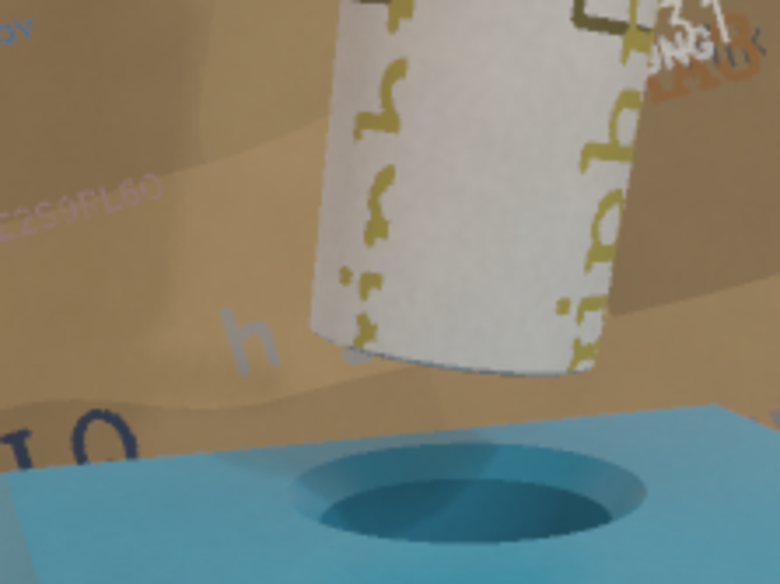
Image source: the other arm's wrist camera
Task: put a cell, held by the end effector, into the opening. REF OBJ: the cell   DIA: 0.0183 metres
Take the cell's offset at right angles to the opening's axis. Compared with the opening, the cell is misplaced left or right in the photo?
Left
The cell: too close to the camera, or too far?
Too far
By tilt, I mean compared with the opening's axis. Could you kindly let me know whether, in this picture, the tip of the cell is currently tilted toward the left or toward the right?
The tip is tilted toward the left.
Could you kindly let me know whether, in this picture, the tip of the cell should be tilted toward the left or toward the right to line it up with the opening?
The tip should be tilted toward the right.
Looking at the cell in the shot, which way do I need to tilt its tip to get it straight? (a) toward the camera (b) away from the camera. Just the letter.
b
